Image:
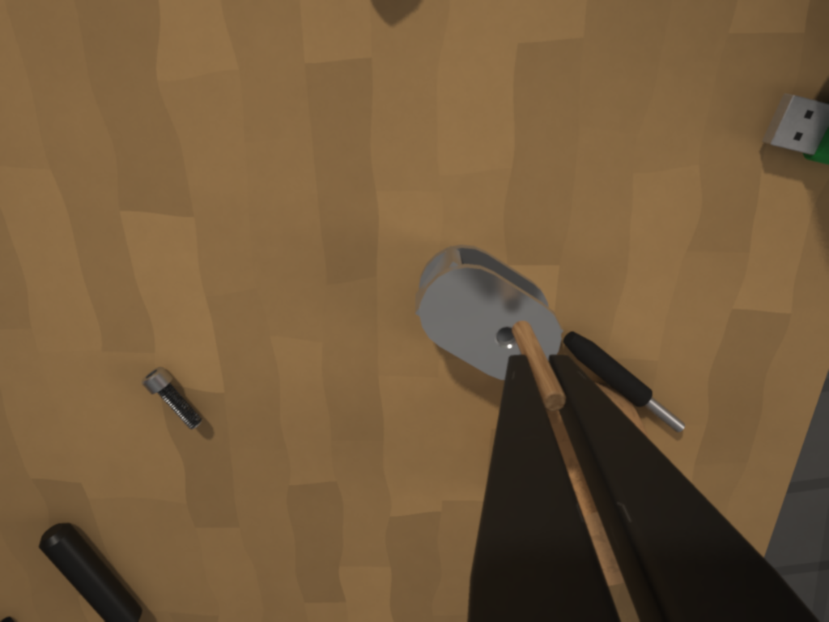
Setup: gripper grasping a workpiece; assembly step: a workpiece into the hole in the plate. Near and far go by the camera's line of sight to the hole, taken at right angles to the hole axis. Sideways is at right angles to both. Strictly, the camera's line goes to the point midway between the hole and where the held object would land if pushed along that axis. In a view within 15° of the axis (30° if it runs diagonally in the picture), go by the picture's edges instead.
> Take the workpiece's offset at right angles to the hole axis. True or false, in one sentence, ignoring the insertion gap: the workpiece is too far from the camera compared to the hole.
False, it is not too far from the camera.

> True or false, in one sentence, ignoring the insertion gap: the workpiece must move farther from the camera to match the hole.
True, it must move farther from the camera.

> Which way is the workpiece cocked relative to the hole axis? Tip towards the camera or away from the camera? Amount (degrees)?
Towards, 1°

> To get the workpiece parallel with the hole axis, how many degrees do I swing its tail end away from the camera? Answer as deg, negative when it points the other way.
-1

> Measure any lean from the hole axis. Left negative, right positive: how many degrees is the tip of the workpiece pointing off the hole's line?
-2°

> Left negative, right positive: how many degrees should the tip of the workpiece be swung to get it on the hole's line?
2°

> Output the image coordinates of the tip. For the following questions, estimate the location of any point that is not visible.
(521, 328)

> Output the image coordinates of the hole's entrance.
(506, 337)

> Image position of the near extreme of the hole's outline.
(503, 328)

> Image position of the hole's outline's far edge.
(509, 345)

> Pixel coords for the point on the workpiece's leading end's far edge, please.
(523, 335)

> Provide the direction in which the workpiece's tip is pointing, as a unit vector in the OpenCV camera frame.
[-0.05, -0.43, 0.90]

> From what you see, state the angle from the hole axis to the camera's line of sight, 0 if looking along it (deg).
29°

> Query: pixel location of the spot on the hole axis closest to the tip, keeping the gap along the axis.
(510, 350)

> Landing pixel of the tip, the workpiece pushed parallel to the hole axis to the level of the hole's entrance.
(516, 316)
